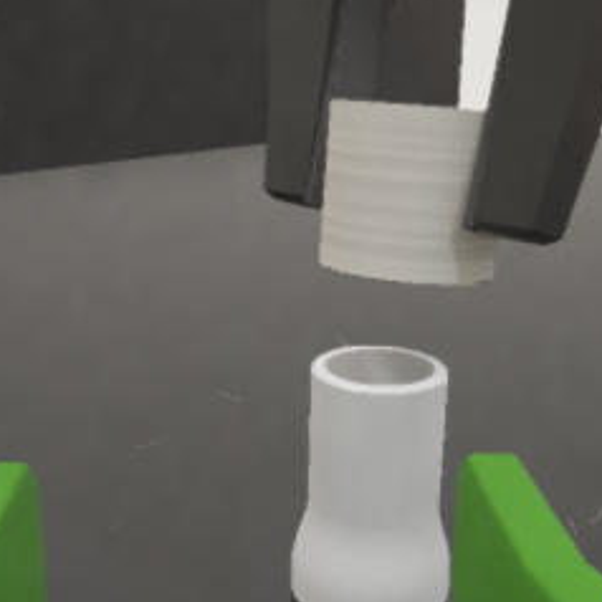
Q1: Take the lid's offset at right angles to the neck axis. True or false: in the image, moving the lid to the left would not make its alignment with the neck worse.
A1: True
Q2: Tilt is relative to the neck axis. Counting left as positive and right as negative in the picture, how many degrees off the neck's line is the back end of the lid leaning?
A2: -2°
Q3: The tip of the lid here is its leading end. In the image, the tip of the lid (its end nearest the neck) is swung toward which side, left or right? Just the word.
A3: left
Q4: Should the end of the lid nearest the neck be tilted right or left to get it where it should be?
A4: right
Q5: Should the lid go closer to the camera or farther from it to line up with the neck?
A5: Closer
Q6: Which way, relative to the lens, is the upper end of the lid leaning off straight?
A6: Away from the lens
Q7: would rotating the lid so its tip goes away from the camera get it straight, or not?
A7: yes
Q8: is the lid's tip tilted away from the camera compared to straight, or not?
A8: no
